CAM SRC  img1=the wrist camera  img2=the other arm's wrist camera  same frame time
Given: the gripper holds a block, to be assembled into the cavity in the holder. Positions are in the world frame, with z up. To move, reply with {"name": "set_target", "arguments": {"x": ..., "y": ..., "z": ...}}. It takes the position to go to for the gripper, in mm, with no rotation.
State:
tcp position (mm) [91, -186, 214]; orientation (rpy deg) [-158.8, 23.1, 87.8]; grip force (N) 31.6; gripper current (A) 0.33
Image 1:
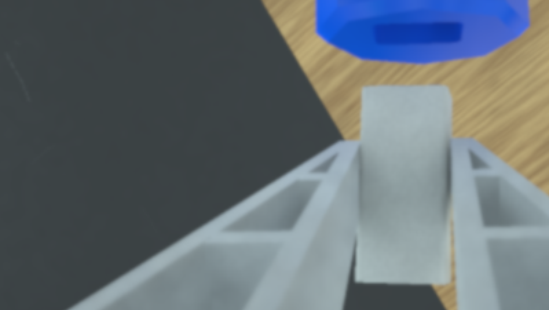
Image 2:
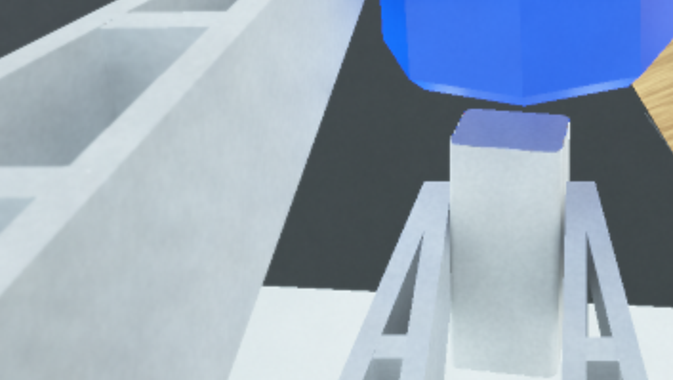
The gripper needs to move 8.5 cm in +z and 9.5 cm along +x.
{"name": "set_target", "arguments": {"x": 186, "y": -186, "z": 299}}
